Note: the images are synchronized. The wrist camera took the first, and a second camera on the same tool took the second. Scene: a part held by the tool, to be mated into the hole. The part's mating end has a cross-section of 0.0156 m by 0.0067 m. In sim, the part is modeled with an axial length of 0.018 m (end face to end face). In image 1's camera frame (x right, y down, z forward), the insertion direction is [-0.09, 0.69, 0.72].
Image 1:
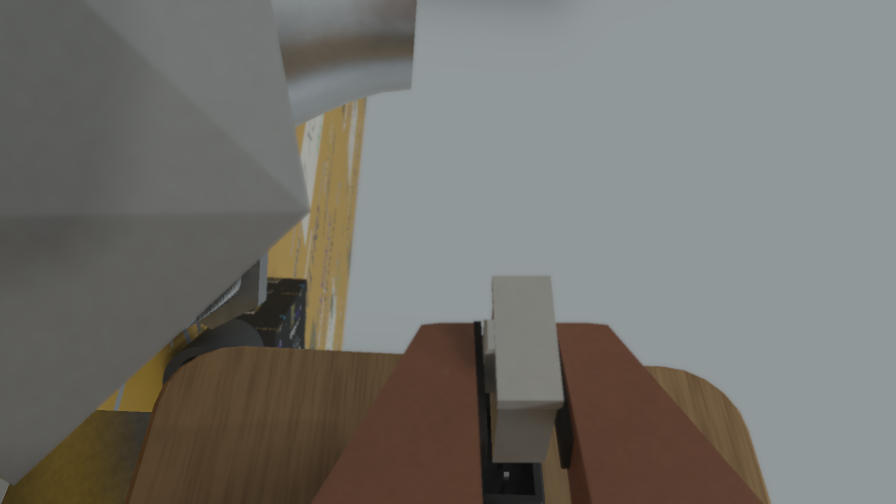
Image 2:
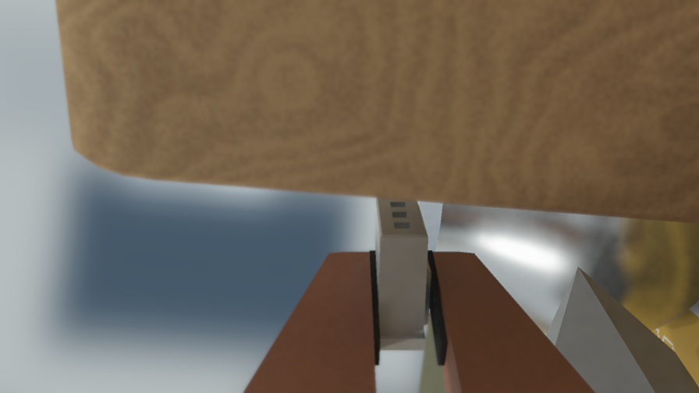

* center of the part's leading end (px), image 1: x=515, y=408
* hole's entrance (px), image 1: x=506, y=441
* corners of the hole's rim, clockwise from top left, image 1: x=479, y=392, x=526, y=394, x=535, y=495, x=483, y=493
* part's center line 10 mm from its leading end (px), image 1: x=520, y=370
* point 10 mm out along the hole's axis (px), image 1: x=517, y=401
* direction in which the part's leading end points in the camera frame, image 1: [0.00, 0.63, 0.78]
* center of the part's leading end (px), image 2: x=399, y=214
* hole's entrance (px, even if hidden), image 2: x=408, y=173
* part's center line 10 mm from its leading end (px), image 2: x=398, y=273
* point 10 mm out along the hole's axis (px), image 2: x=399, y=234
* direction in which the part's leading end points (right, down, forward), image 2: [0.00, -0.94, -0.35]
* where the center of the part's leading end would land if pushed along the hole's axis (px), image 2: x=405, y=171
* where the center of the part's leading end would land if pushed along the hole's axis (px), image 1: x=507, y=435
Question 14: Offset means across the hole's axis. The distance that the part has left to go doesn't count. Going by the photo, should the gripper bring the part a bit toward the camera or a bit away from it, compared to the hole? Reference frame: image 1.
A bit toward the camera, 0.9 mm.
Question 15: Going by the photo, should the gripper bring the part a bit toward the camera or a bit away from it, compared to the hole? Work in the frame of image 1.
A bit toward the camera, 0.9 mm.
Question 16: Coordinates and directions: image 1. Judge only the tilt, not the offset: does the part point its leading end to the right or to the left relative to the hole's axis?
right
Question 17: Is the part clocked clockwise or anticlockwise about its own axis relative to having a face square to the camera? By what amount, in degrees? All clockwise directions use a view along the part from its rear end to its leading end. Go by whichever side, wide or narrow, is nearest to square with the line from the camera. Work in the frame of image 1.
anticlockwise, 10°
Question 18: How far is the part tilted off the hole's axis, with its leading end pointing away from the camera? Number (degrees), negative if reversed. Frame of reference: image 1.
6
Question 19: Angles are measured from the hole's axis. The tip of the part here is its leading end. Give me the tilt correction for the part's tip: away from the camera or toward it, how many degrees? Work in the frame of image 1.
Toward the camera, 6°
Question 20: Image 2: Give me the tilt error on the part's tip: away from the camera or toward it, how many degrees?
Away from the camera, 4°
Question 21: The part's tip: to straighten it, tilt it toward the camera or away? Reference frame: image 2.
Toward, by 4°.
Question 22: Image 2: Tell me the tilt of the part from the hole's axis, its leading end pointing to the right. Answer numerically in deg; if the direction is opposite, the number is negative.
-6
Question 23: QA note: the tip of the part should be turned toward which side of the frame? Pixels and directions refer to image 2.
Right
